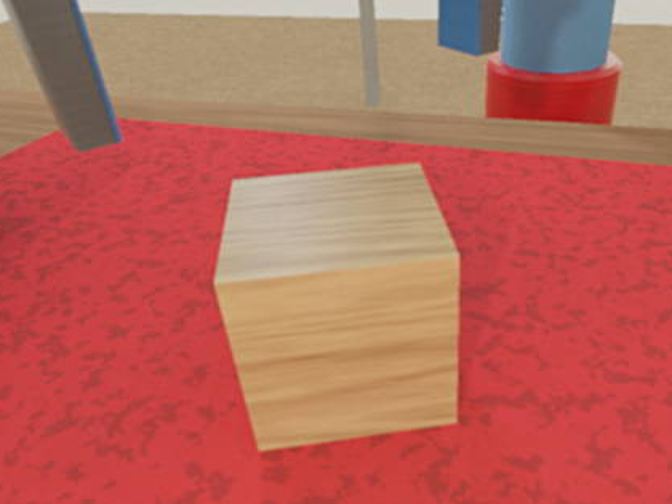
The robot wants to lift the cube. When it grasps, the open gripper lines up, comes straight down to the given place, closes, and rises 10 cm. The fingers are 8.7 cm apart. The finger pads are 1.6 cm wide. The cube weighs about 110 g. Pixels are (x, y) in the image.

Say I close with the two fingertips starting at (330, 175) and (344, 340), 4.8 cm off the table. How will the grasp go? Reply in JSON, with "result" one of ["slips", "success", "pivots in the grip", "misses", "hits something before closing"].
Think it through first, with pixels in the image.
Way in: clear.
The fingers overlap it by 0.8 cm from their tips.
Width at the pads: 5.5 cm
Once gripped, the pads press on it head-on.
Weight: about 110 g
Center of mass: (343, 299), 0.0 cm horizontally from the middle of where it's gripped
The pads can hold that.
Answer: {"result": "success"}
